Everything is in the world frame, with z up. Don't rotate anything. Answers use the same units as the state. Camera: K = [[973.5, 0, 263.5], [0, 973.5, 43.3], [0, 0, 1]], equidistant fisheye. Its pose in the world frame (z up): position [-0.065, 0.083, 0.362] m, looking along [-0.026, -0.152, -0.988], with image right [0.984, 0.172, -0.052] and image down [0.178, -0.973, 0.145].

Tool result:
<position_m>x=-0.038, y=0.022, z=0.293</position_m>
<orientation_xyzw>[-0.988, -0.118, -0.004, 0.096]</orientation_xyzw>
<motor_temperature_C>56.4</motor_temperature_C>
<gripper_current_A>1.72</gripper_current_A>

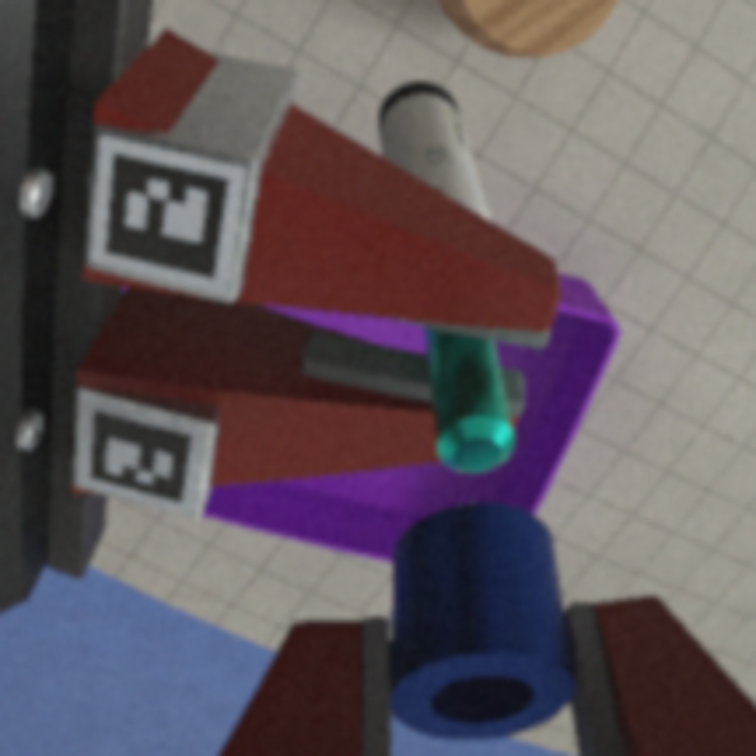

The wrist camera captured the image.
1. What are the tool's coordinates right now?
x=-0.038, y=0.022, z=0.293
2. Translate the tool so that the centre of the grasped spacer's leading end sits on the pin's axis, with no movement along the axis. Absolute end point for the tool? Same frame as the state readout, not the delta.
x=-0.038, y=0.026, z=0.294
